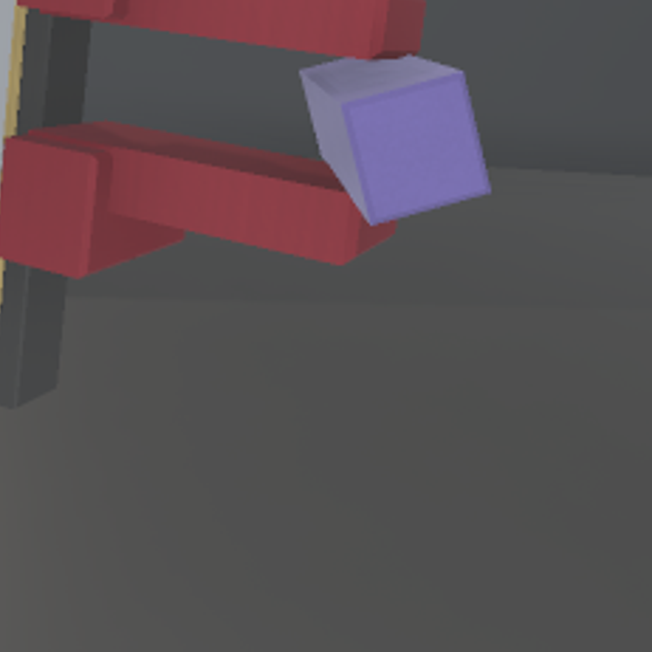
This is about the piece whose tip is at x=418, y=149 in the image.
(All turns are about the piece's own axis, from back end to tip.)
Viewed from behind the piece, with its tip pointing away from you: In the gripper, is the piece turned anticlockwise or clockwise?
Clockwise
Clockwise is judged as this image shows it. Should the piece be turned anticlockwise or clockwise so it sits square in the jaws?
Clockwise
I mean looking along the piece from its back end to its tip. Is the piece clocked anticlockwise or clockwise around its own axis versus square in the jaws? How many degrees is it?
21.2° clockwise
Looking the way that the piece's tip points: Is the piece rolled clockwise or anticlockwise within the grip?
Clockwise
